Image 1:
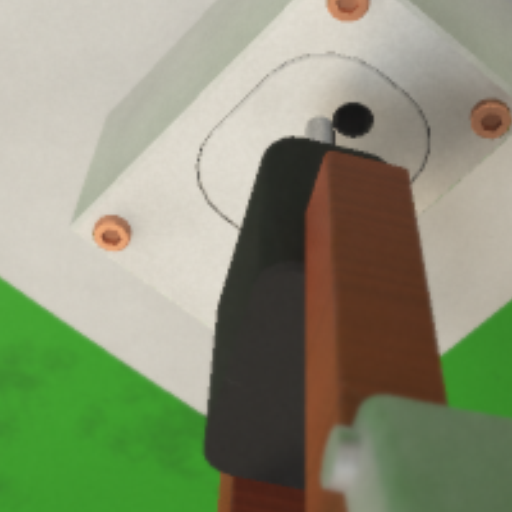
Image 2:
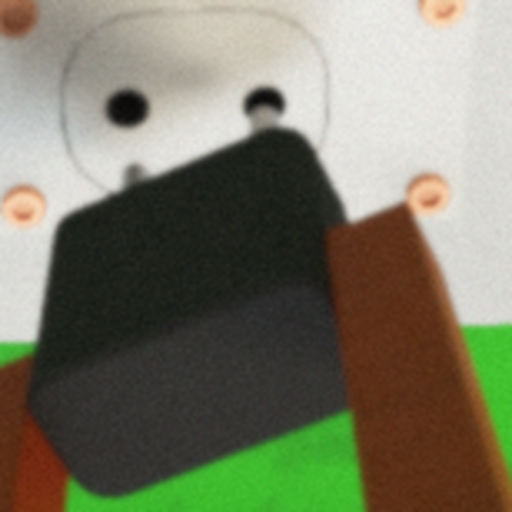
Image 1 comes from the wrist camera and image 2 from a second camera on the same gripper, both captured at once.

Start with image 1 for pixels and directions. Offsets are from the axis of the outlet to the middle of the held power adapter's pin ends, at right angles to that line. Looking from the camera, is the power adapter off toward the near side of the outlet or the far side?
Near side

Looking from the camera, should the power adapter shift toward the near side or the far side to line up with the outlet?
Far side

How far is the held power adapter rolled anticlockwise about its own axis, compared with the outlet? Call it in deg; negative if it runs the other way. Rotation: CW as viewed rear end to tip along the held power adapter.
26

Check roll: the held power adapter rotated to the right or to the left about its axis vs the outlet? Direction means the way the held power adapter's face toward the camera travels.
Left

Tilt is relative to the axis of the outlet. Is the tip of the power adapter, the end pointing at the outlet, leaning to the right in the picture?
No

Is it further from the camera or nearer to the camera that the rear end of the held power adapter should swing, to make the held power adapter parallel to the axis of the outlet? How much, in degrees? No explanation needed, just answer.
3° further
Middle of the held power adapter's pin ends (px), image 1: (302, 181)
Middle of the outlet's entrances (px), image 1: (312, 158)
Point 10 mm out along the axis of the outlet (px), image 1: (310, 193)
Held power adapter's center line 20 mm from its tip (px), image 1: (302, 254)
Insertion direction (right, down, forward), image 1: [0.04, -0.42, 0.90]
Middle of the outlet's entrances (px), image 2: (196, 107)
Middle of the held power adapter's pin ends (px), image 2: (199, 147)
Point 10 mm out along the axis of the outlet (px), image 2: (200, 144)
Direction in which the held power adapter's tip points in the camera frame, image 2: [0.00, -0.38, 0.92]
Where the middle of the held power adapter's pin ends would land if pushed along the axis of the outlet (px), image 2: (196, 117)
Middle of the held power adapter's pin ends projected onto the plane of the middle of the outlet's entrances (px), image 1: (305, 152)

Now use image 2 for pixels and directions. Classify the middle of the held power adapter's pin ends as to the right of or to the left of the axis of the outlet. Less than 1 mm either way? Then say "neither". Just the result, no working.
neither
